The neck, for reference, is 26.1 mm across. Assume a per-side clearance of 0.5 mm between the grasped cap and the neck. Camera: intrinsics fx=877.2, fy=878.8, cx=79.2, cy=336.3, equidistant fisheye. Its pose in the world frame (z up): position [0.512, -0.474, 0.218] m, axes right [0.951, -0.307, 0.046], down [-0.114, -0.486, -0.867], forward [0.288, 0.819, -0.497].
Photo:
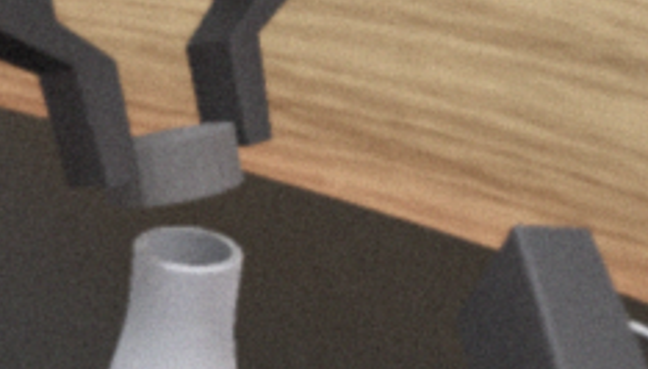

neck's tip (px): [188, 247]
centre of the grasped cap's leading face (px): [175, 190]
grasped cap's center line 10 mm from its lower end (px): [167, 149]
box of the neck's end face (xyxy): [137, 227, 239, 269]
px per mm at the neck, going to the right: 4.1
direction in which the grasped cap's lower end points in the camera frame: [0.21, 0.93, 0.30]
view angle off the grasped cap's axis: 81°
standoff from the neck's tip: 1.41 cm
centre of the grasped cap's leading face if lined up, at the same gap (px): [194, 192]
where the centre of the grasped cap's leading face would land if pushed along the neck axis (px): [170, 245]

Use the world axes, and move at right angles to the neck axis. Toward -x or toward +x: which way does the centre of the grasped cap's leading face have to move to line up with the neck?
+x

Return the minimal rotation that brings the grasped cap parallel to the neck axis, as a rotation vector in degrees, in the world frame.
[16, 10, 0]

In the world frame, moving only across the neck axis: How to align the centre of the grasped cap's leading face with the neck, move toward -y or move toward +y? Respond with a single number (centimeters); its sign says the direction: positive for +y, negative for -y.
-0.17

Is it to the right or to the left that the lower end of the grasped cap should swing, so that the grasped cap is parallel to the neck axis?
left

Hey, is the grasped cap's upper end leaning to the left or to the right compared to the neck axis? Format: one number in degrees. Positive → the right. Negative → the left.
-16

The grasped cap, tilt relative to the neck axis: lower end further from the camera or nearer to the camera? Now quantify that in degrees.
nearer, 10°

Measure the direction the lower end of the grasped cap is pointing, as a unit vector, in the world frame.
[0.18, -0.27, -0.95]

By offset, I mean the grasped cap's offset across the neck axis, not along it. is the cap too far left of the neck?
yes
